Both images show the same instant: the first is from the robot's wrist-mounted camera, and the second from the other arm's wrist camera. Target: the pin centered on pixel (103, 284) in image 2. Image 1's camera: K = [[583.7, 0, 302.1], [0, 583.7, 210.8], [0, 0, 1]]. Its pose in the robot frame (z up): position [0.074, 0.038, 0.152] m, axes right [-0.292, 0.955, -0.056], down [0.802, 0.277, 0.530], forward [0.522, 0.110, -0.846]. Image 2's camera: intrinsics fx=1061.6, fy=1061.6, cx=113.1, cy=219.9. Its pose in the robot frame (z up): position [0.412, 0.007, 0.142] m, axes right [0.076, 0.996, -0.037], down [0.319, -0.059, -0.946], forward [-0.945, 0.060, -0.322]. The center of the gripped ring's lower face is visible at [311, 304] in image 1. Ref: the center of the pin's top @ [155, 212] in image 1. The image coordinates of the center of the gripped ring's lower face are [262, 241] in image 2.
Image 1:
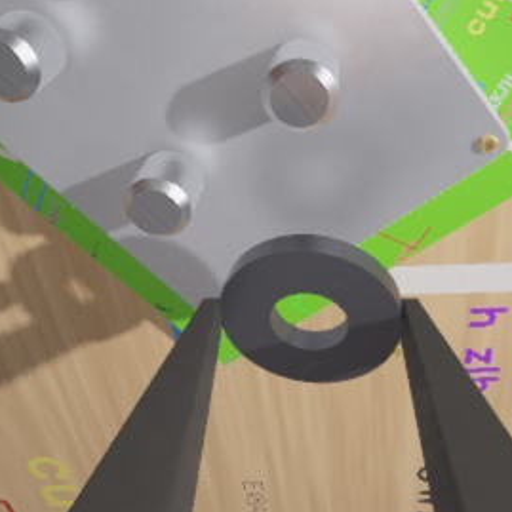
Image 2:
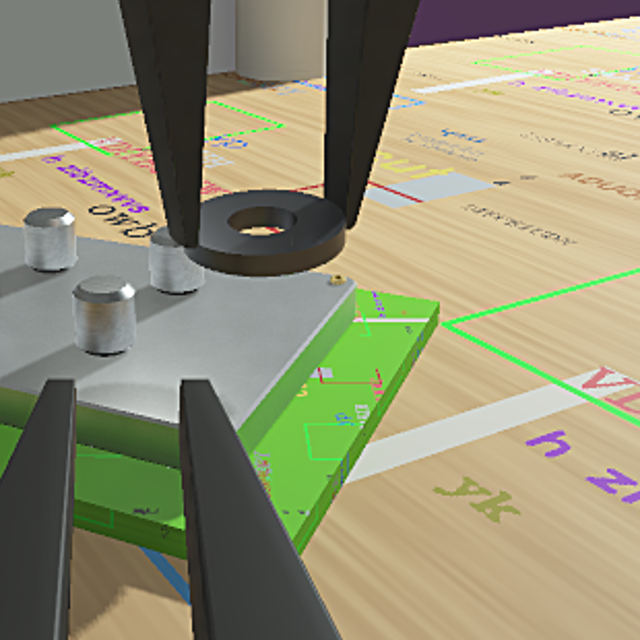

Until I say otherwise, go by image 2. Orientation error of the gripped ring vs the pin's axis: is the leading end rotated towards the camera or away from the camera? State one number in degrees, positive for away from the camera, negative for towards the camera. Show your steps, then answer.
If it were straight, the gripped ring would be seen about 70° from end-on
It's seen about 65° from end-on
Its back end leans 70 - 65 = 5° towards the camera, so its leading end points away from the camera
Answer: 5

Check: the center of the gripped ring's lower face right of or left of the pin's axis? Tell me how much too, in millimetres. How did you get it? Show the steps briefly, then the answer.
Leading end at [262, 241], pin at [103, 284]
Gap along the axis ≈ 11.0 mm
Pushed straight on, it lands at [262, 281]
Its miss has a component of 159.2 px right
Scale that way ≈ 3.86 px/mm
Offset = 159.2 / 3.86 = 41.2 mm
Answer: right, 41.2 mm
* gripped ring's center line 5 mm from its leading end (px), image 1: [309, 319]
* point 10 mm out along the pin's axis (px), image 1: [143, 236]
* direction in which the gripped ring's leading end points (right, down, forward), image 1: [0.13, -0.57, 0.81]
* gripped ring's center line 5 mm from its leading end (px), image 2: [262, 223]
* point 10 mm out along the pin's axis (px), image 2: [101, 248]
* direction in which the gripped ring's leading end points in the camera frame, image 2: [0.09, 0.92, 0.39]
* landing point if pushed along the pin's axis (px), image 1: [313, 274]

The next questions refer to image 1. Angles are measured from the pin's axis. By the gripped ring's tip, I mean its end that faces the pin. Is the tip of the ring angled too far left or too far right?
Too far right

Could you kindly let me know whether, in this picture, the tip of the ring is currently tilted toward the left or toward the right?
The tip is tilted toward the right.
